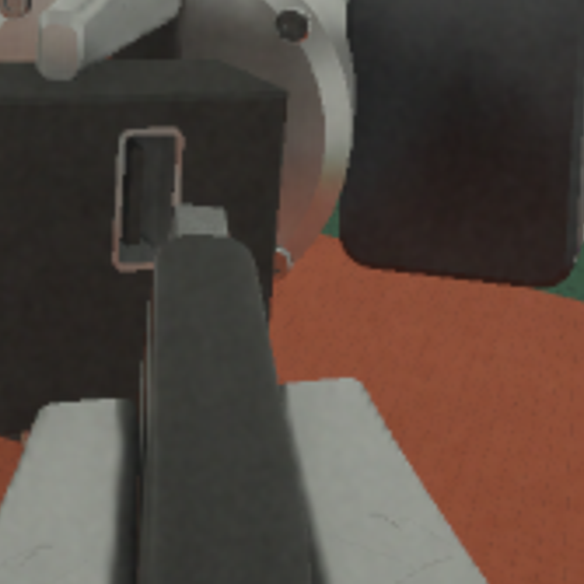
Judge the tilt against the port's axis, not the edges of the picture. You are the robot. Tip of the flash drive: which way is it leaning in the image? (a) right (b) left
a
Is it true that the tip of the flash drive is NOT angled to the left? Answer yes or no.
yes
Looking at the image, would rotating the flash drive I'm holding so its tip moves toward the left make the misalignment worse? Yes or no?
No
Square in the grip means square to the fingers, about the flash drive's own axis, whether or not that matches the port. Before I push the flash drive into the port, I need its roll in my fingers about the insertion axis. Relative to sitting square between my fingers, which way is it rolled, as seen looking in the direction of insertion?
Clockwise
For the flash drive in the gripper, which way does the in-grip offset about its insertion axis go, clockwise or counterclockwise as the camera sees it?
clockwise
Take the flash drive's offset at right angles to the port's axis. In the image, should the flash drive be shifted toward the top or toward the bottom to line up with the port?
Toward the top
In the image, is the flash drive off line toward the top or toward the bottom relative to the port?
Toward the bottom
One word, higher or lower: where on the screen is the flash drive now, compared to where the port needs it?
lower
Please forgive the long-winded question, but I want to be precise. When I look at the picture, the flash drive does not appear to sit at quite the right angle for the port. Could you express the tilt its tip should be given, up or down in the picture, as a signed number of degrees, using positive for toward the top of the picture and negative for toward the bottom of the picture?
-3°
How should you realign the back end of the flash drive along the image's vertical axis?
Tilt it up
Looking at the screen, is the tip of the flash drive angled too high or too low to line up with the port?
Too high
